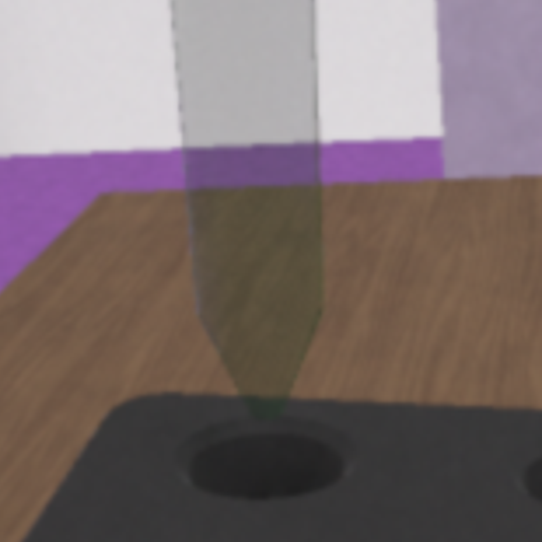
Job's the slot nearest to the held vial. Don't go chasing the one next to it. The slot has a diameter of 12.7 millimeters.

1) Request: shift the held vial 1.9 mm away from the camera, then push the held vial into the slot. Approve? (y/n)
No. That move goes the wrong way. Move the held vial 1.9 mm toward the camera. Then slide it straight in.
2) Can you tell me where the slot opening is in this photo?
[266, 455]
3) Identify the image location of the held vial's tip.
[266, 413]
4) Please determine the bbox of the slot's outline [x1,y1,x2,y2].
[187, 421, 344, 492]
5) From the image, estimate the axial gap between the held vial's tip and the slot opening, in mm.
2.8
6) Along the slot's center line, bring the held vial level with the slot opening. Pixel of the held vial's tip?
[268, 444]
